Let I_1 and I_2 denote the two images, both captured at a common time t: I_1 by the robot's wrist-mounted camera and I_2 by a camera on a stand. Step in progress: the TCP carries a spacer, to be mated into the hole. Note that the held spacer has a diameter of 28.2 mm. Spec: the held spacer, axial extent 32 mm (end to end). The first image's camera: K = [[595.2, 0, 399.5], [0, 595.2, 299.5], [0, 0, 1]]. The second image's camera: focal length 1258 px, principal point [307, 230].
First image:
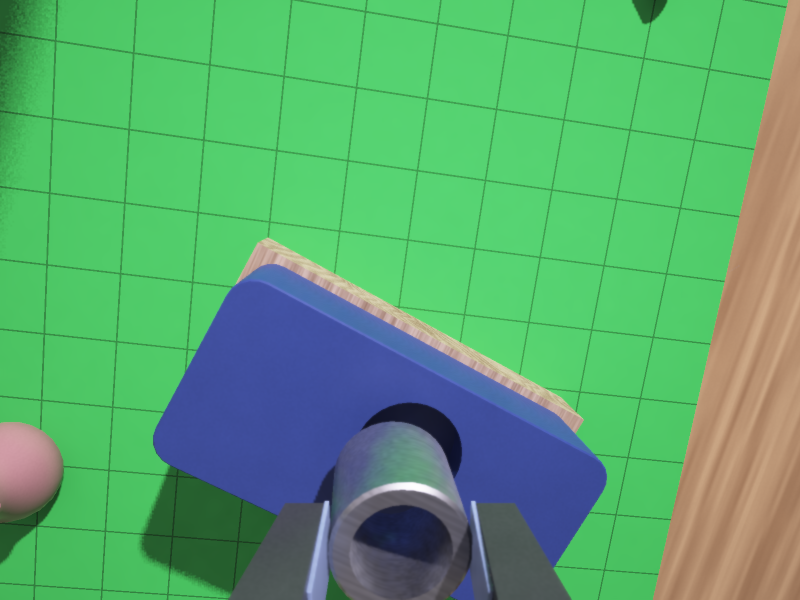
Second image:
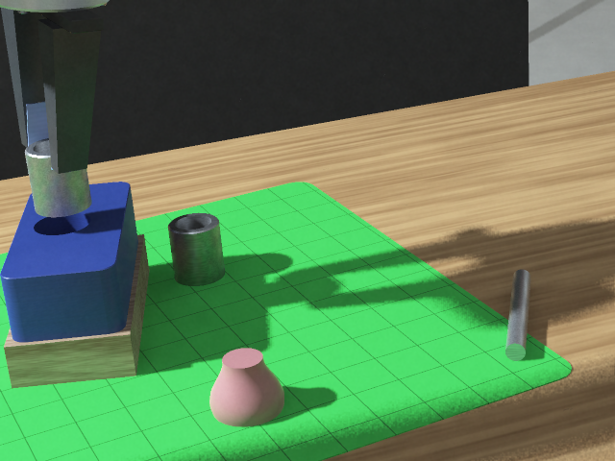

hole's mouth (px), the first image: [408, 454]
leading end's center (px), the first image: [391, 476]
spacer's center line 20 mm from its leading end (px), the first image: [397, 519]
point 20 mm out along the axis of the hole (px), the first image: [416, 491]
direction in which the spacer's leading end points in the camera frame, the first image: [-0.07, -0.17, 0.98]
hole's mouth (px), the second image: [62, 223]
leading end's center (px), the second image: [63, 206]
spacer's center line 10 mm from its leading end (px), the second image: [60, 187]
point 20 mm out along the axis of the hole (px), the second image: [56, 187]
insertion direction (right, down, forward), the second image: [0.08, 0.91, 0.40]
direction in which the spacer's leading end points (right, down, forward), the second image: [0.08, 0.91, 0.40]
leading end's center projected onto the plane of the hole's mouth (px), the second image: [67, 226]
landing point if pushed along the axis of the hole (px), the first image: [389, 456]

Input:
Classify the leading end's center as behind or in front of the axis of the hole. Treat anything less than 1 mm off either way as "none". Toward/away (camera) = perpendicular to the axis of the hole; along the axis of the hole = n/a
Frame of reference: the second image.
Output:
in front

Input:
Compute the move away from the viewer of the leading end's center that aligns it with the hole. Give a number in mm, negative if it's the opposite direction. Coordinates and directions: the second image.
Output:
4.7

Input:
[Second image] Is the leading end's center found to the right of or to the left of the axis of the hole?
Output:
right

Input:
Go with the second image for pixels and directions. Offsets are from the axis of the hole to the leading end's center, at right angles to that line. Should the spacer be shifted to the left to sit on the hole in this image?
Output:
Yes

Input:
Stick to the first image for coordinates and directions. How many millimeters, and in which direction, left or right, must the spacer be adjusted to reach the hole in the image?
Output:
5.1 mm, right

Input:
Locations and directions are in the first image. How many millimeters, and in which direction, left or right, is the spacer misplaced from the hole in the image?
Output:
5.1 mm, left
